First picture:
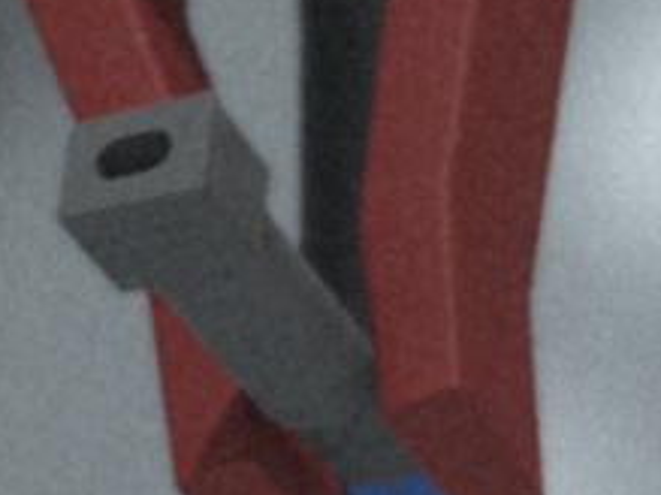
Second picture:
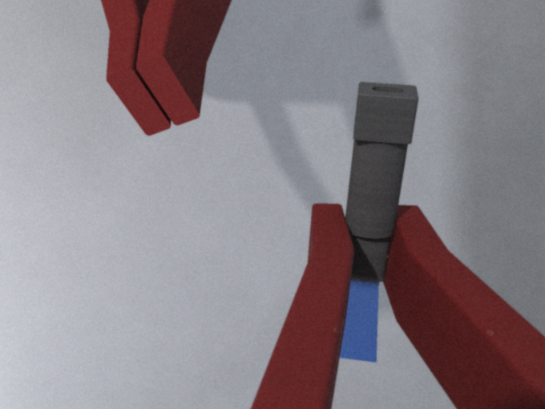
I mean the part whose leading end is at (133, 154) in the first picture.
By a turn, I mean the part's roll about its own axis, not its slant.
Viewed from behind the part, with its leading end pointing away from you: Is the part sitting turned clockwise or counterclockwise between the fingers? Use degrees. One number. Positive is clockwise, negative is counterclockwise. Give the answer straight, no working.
-10
